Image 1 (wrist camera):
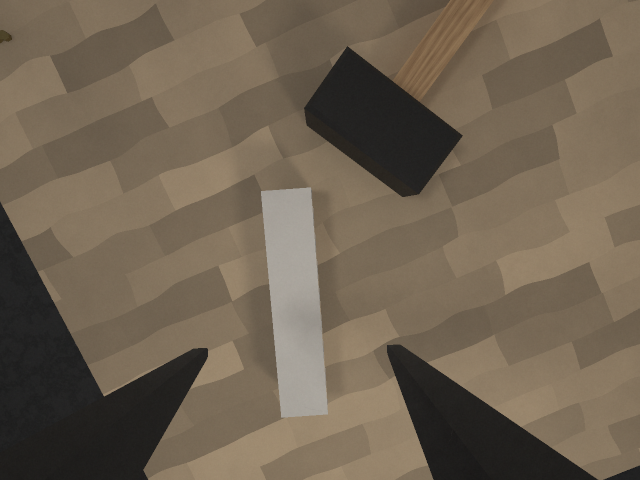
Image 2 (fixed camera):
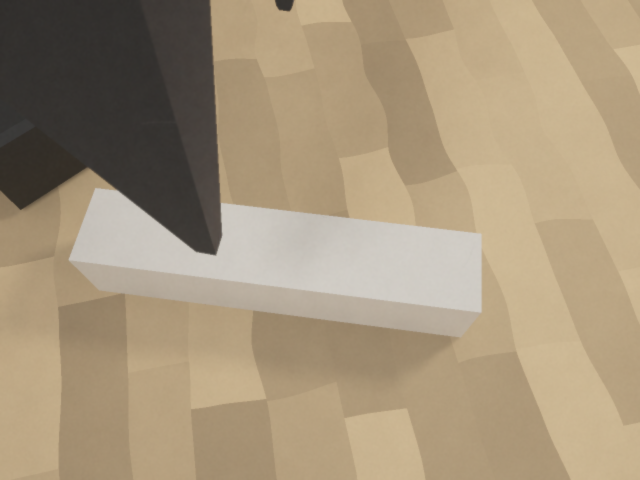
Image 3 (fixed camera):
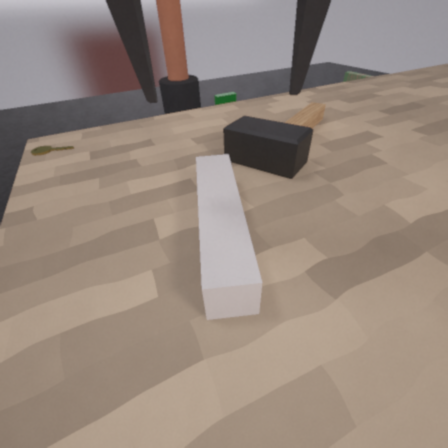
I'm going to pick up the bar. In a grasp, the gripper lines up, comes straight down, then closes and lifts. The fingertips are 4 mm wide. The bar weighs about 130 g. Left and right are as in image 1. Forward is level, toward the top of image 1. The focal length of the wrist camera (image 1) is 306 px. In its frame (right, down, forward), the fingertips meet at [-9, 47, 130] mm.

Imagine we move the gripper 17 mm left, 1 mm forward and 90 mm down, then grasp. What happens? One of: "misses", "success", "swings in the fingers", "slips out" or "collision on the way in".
success

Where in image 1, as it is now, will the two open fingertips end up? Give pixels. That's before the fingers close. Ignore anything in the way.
[228, 292] and [335, 291]

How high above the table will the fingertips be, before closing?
11 mm

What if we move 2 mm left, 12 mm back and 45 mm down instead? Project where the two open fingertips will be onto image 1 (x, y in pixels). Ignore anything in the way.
[233, 336] and [365, 333]

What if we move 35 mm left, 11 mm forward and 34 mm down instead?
[164, 303] and [307, 300]

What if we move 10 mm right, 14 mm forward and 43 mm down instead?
[252, 292] and [388, 290]

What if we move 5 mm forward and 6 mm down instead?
[212, 335] and [384, 332]

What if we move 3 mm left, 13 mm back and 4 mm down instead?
[206, 376] and [378, 373]

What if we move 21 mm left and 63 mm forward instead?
[151, 202] and [339, 199]

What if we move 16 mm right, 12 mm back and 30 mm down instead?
[260, 349] and [405, 346]
